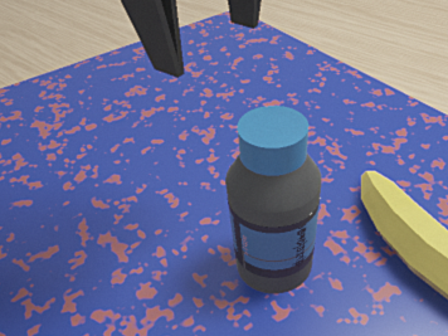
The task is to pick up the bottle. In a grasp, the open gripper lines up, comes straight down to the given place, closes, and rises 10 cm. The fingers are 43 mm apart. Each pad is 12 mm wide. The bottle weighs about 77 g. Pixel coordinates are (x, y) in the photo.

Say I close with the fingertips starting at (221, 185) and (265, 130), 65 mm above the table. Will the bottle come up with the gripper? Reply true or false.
false
